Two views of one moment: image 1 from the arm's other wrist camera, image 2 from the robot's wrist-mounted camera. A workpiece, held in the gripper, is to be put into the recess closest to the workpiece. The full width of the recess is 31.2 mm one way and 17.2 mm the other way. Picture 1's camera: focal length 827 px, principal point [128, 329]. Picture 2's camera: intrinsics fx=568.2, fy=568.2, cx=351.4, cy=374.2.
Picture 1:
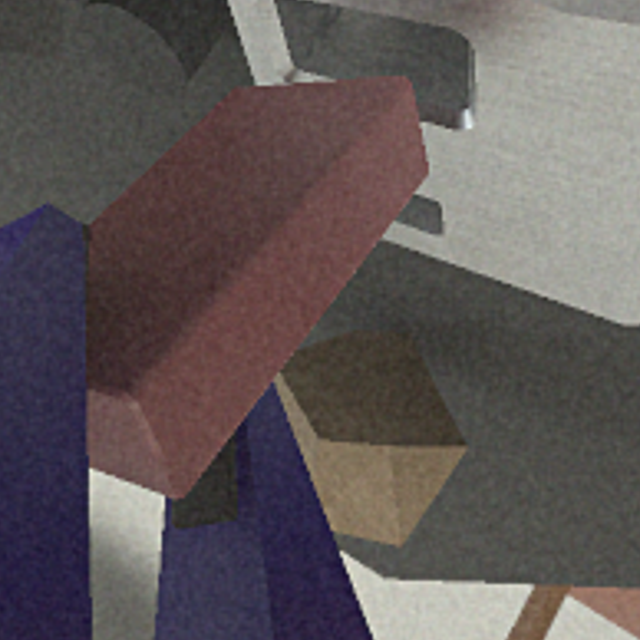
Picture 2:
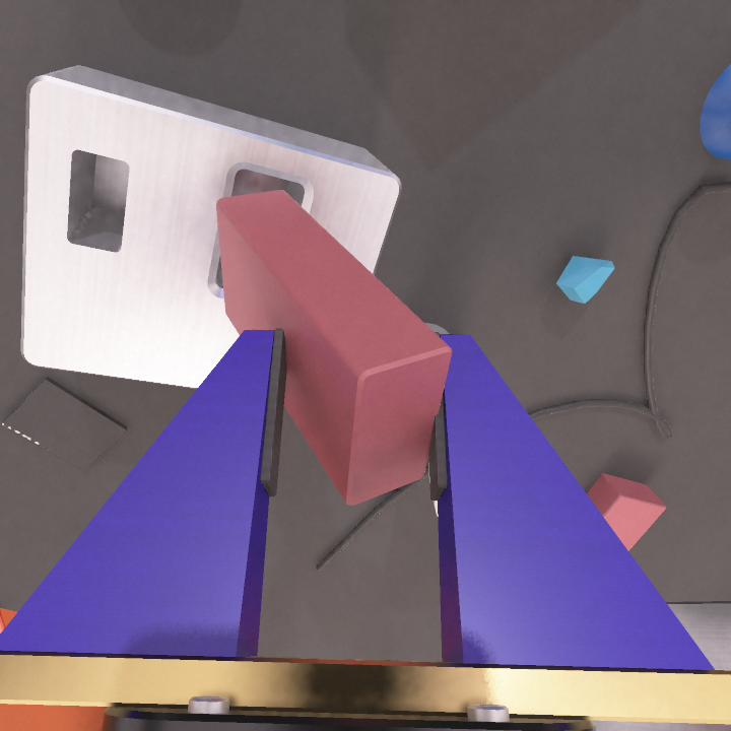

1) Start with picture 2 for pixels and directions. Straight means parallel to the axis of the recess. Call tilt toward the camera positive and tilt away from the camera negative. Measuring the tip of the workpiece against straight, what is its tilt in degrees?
+10°

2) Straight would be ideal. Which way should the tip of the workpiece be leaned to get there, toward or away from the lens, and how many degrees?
Away from the lens, 10°

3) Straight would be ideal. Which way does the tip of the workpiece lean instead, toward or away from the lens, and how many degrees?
Toward the lens, 10°

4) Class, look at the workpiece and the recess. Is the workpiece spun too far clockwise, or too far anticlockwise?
anticlockwise

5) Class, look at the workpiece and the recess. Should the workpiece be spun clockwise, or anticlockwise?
clockwise

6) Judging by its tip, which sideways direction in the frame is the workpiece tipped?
Left

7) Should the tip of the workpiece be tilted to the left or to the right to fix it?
The tip should be tilted to the right.

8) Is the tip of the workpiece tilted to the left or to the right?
The tip is tilted to the left.

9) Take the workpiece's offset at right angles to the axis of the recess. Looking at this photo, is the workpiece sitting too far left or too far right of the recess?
It's sitting too far left.

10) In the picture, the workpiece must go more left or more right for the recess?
More right
